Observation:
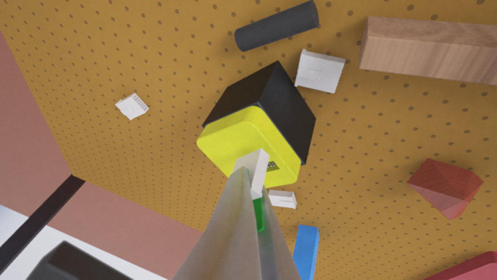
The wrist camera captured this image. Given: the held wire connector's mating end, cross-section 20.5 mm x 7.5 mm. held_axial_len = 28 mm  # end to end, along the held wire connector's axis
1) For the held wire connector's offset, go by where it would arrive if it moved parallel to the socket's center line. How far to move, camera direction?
14 mm away from the camera.
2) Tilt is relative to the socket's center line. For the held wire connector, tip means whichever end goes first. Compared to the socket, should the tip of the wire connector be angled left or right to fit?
Right.
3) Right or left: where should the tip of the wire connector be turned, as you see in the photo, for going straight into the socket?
right
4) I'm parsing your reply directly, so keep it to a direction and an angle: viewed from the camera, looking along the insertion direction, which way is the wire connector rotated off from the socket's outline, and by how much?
counterclockwise 5°
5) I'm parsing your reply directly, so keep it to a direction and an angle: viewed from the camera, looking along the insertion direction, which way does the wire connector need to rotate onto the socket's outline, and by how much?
clockwise 5°
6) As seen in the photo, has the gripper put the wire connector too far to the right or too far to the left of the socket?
It has put it too far to the left.
